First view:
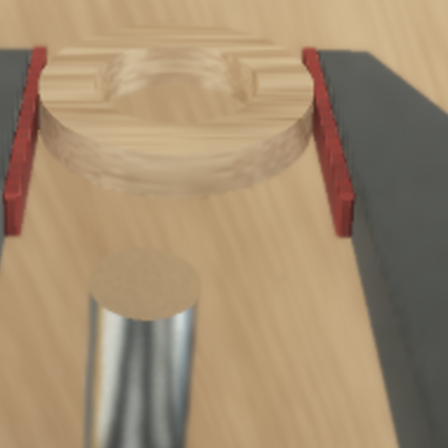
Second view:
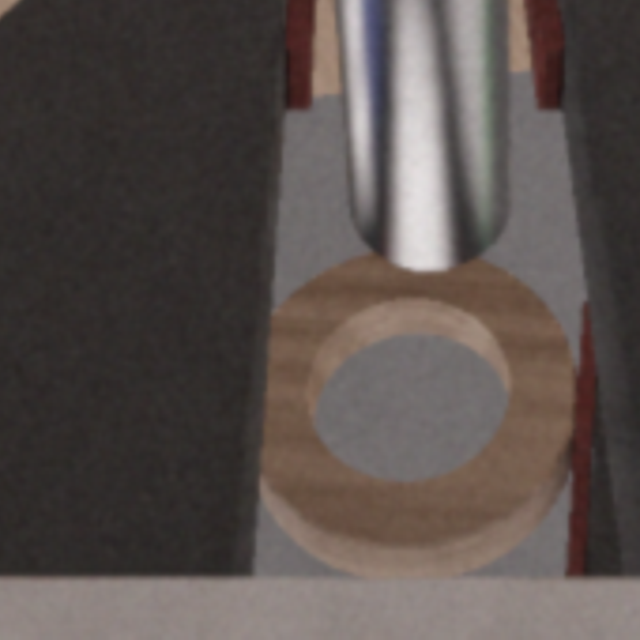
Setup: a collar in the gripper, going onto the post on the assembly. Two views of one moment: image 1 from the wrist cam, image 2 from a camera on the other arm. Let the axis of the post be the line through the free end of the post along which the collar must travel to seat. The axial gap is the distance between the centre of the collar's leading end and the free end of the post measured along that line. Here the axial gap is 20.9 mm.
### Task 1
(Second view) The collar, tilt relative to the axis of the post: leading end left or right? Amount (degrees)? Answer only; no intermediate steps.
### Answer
3° left
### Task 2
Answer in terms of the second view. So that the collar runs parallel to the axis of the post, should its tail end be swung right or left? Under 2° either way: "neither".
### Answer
Left
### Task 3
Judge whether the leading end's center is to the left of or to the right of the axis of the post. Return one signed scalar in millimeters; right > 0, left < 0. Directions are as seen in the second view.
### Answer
-2.4
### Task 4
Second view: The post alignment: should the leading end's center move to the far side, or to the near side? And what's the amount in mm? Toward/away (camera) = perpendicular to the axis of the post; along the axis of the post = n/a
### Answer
1.6 mm to the far side
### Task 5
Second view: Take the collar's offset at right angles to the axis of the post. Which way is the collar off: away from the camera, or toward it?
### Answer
toward
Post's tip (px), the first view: (145, 282)
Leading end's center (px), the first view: (175, 123)
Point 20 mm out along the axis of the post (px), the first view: (154, 120)
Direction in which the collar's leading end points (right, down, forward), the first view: [-0.02, 0.94, 0.34]
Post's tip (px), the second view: (430, 201)
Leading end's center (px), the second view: (408, 386)
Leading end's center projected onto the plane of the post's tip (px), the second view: (399, 220)
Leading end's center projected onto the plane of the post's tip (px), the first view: (164, 294)
